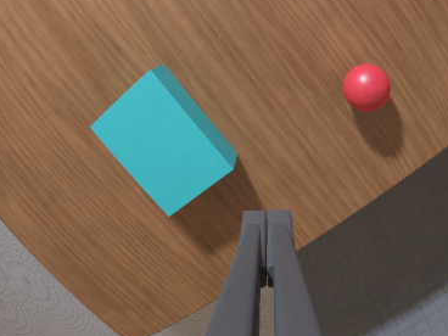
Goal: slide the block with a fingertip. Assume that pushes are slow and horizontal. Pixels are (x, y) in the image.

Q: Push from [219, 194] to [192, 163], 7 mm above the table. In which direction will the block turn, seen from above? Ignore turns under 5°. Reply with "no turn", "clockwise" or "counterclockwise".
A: no turn
